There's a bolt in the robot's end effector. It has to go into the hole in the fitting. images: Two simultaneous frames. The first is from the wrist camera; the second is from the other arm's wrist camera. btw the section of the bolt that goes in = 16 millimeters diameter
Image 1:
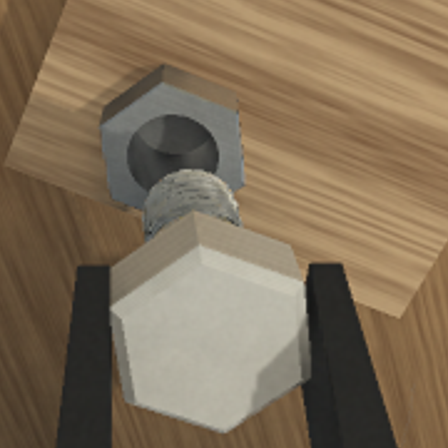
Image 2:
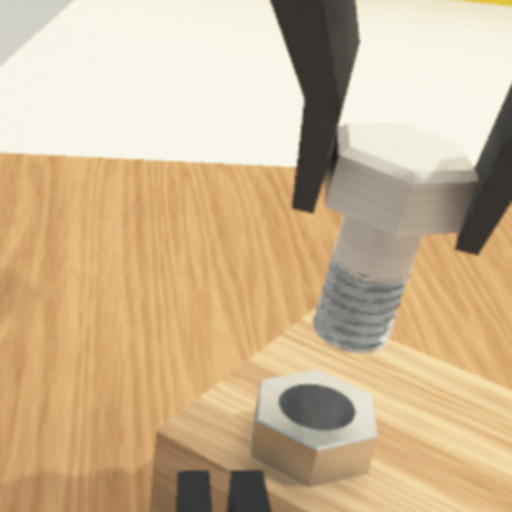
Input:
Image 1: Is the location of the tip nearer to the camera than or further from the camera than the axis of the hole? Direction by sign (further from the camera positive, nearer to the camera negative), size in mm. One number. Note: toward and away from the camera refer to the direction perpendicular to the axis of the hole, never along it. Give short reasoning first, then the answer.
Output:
Image 1: tip at (189, 211), hole at (172, 157)
Image 2: tip at (348, 334), hole at (317, 406)
Let g be the gap along the axis, d the offset away from image 1's camera, and s the offset to the right in image 1
s ≈ 3.4 mm
In image 1 it looks 8.8 mm out along the axis: 0.41 g + 0.91 d - 0.02 s = 8.8
In image 2 it looks 15.9 mm out along the axis: 0.81 g - 0.59 d - 0.02 s = 15.9
Solving: g = 20.2 mm, d = 0.6 mm
Answer: 0.6
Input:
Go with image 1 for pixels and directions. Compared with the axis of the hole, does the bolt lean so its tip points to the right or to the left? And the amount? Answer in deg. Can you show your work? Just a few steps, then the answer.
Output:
Tip at (189, 211)
30 mm back along its center line: (205, 304)
If it were straight, that would be at (187, 310)
The difference has a component of 17.5 px to the right
At about 7.25 px/mm, that's 17.5 / 7.25 = 2.4 mm
Its tail end leans asin(2.4 / 30) = 5° that way, so its tip points to the left
Answer: 5° left
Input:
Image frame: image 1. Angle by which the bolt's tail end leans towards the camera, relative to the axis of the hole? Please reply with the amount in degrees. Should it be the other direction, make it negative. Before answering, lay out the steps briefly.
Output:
Tip at (189, 211)
30 mm back along its center line: (205, 304)
If it were straight, that would be at (187, 310)
The difference has a component of 6.0 px nearer to the camera
At about 6.17 px/mm, that's 6.0 / 6.17 = 1.0 mm
Its tail end leans asin(1.0 / 30) = 2° that way, so its tip points further from the camera
Answer: 2
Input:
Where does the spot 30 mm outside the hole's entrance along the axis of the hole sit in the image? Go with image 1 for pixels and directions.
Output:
(167, 235)
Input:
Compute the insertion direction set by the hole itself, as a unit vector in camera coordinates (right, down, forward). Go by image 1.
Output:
[0.07, -0.40, 0.91]
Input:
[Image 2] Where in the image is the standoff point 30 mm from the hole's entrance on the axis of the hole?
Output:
(341, 287)
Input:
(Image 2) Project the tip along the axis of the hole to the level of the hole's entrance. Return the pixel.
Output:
(331, 411)
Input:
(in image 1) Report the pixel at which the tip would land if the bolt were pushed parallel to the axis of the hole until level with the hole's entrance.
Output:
(190, 161)
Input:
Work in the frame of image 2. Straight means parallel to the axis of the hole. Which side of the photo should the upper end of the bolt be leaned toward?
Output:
The left.
